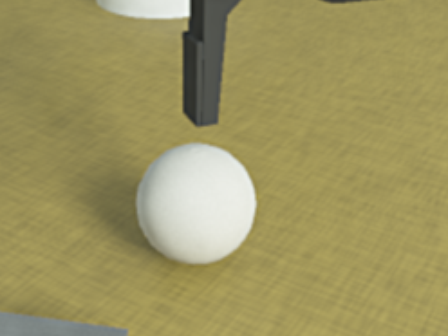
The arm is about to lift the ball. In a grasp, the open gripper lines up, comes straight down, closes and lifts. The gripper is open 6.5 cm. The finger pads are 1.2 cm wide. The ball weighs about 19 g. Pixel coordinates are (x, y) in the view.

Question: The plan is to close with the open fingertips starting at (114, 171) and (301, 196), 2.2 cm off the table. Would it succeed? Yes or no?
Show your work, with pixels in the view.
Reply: Way in: clear.
The fingers overlap it by 1.7 cm from their tips.
Width at the pads: 3.6 cm
Once gripped, the pads press on it about 20° from head-on.
Weight: about 19 g
Center of mass: (195, 204), 1.0 cm horizontally from the middle of where it's gripped
The pads can hold that.
Answer: Yes
